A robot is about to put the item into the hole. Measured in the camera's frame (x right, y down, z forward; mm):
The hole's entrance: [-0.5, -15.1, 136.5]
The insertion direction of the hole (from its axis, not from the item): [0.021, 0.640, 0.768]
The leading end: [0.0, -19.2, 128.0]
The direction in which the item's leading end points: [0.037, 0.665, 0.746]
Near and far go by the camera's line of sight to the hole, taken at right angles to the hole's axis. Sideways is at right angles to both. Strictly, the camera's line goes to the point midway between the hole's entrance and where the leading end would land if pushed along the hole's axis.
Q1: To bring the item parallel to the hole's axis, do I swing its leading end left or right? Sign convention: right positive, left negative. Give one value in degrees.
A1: -1

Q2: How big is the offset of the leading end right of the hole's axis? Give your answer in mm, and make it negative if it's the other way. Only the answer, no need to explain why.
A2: 1

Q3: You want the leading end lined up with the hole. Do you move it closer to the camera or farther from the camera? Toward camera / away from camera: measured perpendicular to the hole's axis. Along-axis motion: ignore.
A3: Farther

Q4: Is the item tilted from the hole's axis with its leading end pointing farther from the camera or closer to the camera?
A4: Closer
